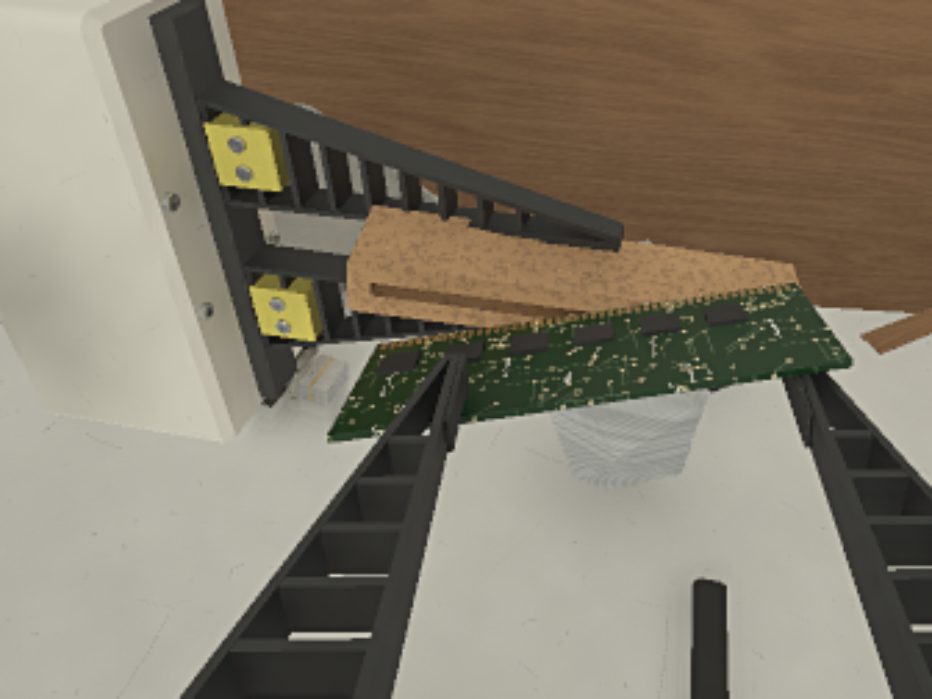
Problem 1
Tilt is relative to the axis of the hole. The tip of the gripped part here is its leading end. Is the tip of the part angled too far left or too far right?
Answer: Too far left
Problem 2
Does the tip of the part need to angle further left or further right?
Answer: Further right
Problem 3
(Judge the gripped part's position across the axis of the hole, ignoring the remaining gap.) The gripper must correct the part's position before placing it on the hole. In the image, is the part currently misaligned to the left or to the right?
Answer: To the right
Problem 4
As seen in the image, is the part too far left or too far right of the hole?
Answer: Too far right
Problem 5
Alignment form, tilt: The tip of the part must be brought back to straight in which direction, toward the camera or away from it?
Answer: The tip must be brought back 18° toward the camera.
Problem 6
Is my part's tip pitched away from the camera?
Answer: Yes.
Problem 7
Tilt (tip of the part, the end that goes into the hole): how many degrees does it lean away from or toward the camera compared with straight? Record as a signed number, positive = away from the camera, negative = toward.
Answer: 18°
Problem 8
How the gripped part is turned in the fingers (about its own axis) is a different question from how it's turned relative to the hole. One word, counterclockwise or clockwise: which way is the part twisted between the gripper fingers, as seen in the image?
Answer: counterclockwise
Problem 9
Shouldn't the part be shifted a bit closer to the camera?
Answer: No
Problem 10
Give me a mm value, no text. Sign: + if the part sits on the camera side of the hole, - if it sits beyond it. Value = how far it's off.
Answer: 5.1
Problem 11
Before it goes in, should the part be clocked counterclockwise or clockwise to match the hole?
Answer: clockwise
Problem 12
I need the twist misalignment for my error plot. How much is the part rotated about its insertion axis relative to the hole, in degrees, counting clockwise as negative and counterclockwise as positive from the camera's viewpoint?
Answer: 17°
